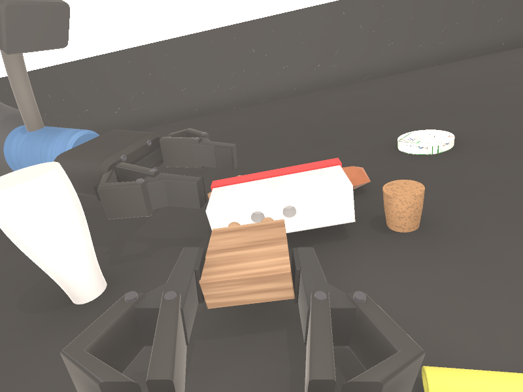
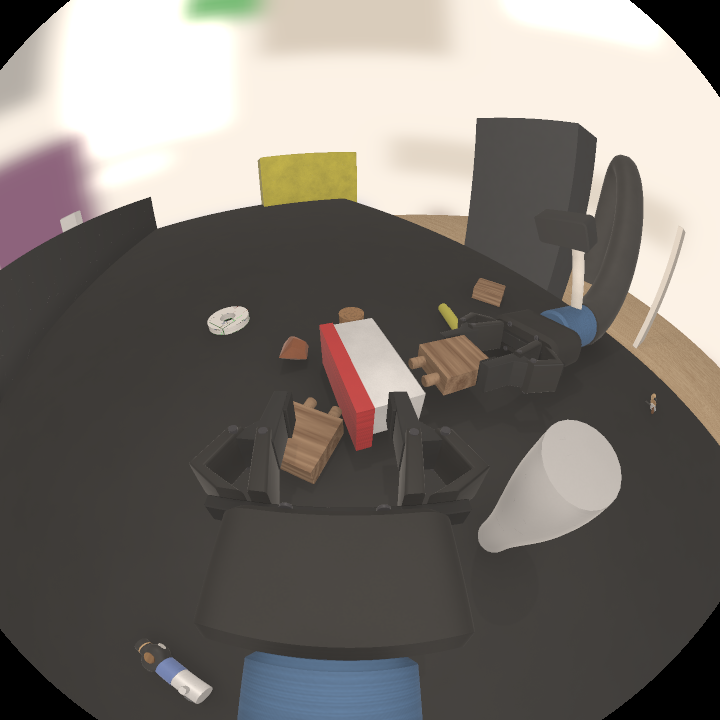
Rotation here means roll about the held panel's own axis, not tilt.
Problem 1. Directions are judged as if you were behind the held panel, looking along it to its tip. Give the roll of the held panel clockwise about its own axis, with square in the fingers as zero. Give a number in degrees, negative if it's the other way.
-9
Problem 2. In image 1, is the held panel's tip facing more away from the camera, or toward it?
away
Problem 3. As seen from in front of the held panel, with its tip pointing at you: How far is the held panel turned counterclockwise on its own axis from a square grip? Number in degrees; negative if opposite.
-9
